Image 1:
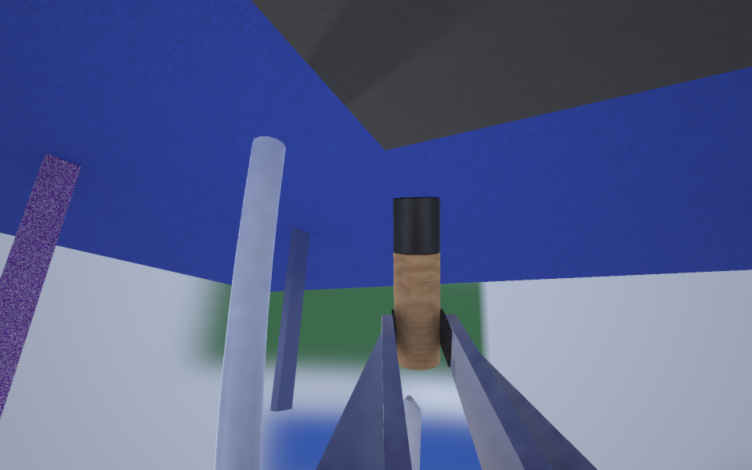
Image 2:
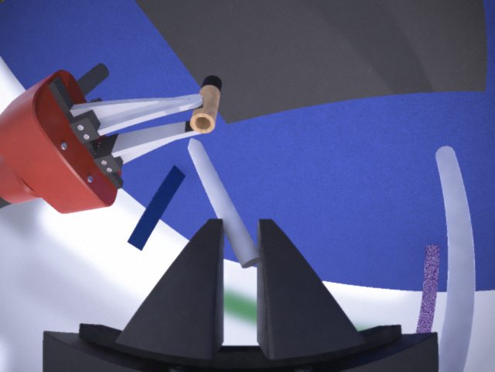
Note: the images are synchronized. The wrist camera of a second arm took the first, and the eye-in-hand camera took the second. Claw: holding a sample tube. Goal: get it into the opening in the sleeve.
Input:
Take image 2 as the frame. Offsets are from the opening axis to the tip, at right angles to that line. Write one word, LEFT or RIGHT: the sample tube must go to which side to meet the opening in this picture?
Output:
RIGHT

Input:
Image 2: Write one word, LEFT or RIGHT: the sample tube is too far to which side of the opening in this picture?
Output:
LEFT

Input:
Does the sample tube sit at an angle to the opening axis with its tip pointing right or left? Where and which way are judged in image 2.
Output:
Left

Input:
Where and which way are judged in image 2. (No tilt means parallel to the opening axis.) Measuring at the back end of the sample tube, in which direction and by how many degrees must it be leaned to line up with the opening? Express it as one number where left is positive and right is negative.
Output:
+22°

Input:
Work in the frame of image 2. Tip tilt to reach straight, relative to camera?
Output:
12° toward the camera.

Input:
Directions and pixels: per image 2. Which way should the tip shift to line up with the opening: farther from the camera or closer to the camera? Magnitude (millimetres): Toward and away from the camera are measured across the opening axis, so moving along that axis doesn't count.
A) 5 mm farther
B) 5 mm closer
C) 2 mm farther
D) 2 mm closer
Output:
B
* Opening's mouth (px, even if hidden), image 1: [417, 360]
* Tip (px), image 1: [409, 398]
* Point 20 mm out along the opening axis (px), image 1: [417, 417]
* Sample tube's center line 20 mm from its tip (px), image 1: [408, 435]
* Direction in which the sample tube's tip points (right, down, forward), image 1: [-0.04, -0.87, -0.49]
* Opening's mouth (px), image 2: [202, 123]
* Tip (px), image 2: [191, 139]
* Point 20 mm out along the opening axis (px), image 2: [197, 146]
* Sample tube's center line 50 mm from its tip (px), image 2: [222, 204]
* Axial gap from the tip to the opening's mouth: 10 mm
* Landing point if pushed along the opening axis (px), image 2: [194, 128]
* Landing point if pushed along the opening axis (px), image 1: [409, 367]

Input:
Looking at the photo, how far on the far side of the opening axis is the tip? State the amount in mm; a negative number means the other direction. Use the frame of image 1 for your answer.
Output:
-6

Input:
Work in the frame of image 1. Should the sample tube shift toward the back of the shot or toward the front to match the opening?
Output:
Toward the back

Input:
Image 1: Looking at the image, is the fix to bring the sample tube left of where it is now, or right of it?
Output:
The fix is to bring it right.
